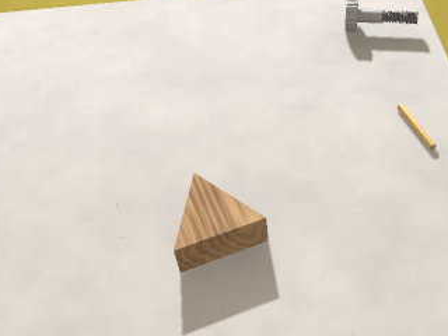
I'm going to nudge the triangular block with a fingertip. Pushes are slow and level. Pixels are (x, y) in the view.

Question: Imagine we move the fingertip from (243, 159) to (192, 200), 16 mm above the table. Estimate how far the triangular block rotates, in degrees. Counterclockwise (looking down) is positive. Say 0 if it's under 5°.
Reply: 31
